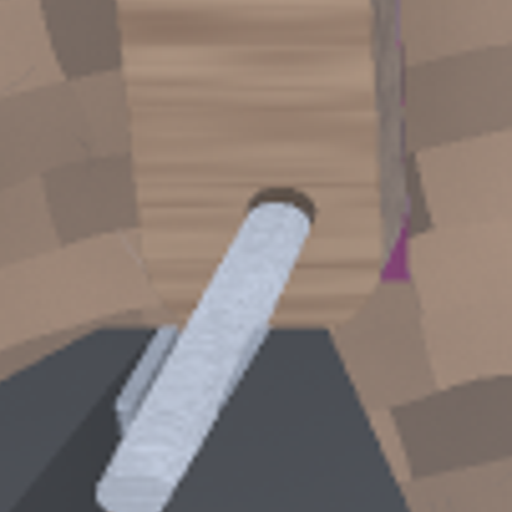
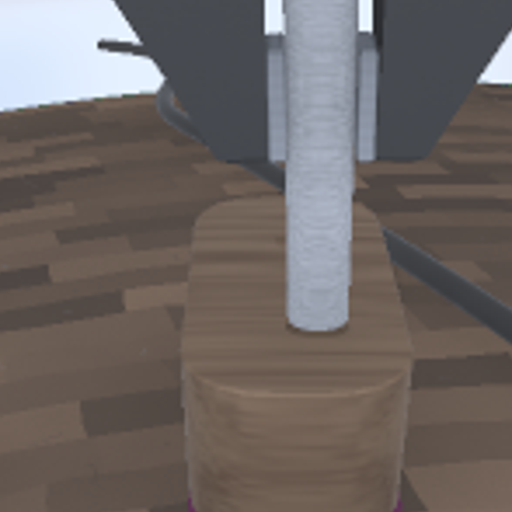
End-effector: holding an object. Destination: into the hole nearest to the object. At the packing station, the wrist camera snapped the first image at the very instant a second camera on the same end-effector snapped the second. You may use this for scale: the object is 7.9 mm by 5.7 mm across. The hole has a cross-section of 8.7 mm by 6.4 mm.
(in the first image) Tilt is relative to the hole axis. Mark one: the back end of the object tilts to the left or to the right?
left

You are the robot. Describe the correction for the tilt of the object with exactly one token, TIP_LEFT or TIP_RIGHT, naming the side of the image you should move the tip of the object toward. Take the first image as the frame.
TIP_LEFT

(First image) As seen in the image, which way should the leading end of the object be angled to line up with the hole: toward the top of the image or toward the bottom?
bottom
